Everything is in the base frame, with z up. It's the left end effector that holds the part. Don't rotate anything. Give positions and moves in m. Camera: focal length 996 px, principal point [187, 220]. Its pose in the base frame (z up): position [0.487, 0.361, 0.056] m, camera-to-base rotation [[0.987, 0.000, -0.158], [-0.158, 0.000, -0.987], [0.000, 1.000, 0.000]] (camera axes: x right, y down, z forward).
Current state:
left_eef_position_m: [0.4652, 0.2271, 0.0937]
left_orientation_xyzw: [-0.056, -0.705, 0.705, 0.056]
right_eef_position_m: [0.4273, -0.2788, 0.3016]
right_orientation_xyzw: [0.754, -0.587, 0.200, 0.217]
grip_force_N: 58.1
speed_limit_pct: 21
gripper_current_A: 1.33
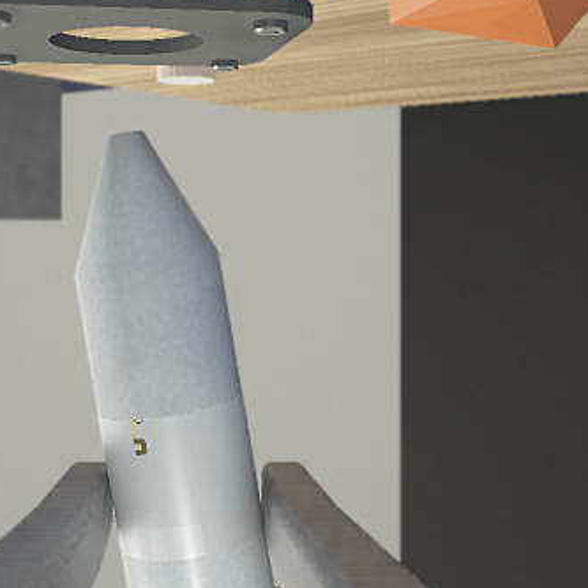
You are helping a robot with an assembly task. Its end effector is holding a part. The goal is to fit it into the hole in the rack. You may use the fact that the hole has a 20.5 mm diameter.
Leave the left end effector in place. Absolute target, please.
[0.4652, 0.2271, 0.0937]
